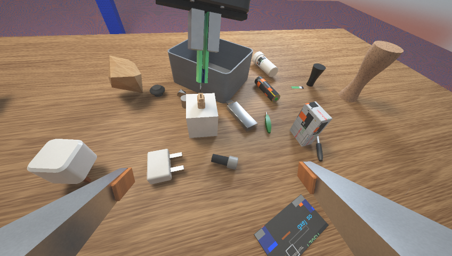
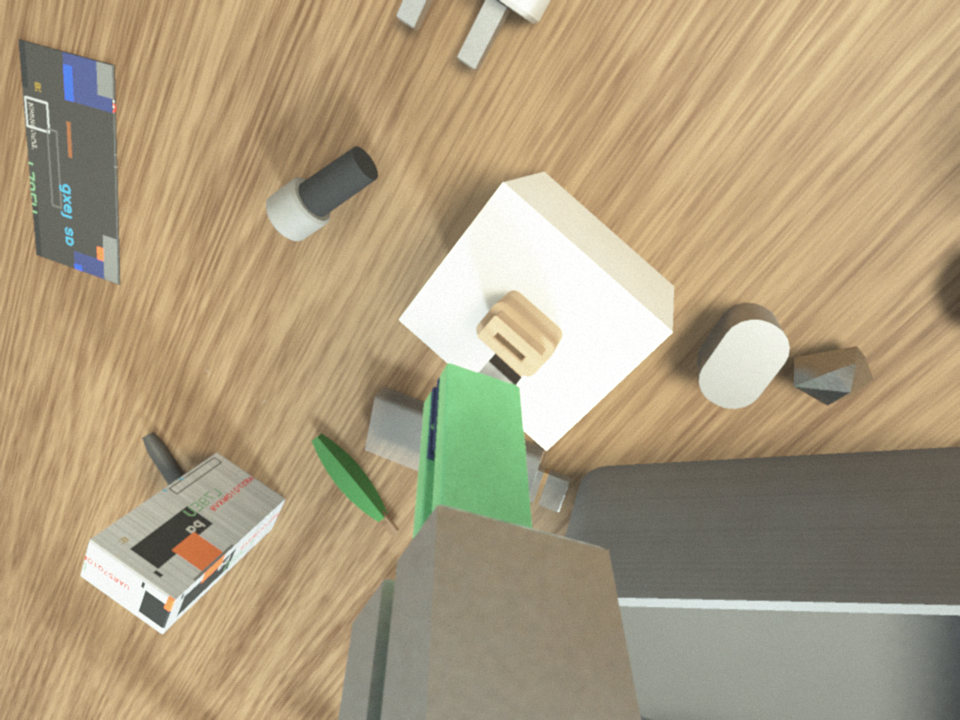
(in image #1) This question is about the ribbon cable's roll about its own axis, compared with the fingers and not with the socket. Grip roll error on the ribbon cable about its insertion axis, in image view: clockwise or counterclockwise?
clockwise
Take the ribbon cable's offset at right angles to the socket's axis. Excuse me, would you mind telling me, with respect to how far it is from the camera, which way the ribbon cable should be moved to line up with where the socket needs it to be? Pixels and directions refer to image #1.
Nearer the camera
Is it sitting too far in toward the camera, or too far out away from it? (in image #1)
Too far out away from it
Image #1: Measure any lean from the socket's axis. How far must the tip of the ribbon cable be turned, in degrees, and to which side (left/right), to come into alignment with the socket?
10 degrees, right
